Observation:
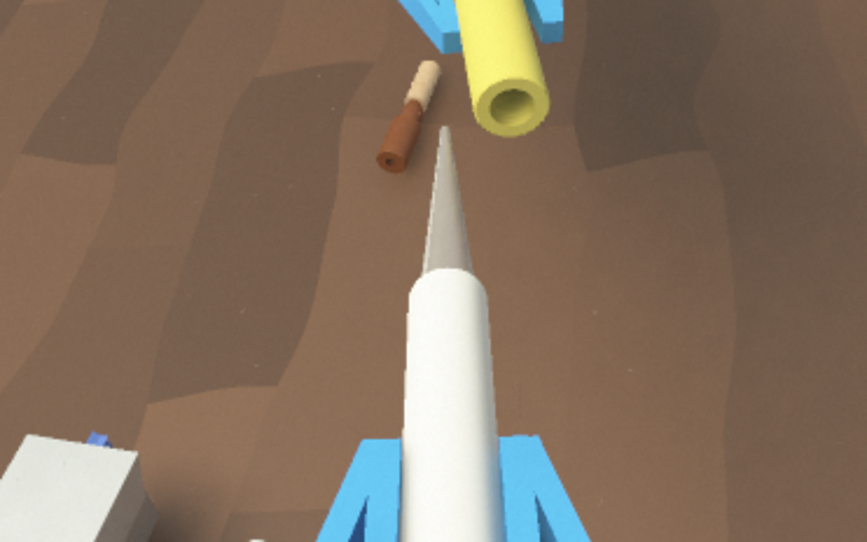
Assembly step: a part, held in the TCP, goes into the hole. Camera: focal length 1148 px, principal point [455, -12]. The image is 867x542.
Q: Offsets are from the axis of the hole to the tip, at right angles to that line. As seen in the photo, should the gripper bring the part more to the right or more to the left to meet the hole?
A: It should bring it more to the right.

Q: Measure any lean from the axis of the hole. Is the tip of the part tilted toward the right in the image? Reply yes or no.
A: yes

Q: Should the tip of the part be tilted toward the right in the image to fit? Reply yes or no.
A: no

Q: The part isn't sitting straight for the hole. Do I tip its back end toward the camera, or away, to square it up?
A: Away

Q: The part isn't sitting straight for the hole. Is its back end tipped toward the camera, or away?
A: Toward

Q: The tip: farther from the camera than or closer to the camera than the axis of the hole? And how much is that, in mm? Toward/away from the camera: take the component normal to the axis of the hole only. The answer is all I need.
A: 1.5 mm farther

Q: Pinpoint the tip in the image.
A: [445, 130]

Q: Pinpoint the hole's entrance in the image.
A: [512, 107]

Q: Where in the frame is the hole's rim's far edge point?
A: [515, 125]

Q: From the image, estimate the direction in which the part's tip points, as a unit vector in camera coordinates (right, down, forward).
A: [-0.02, -0.31, 0.95]

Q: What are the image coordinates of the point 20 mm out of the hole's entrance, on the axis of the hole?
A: [527, 178]

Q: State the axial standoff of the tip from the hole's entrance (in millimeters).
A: 1.2

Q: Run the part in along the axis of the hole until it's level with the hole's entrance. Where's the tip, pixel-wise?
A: [444, 126]

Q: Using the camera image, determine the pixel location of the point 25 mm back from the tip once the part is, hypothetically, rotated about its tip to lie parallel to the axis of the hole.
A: [457, 223]

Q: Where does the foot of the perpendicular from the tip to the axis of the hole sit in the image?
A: [513, 111]

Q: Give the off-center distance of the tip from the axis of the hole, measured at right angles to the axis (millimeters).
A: 13.0
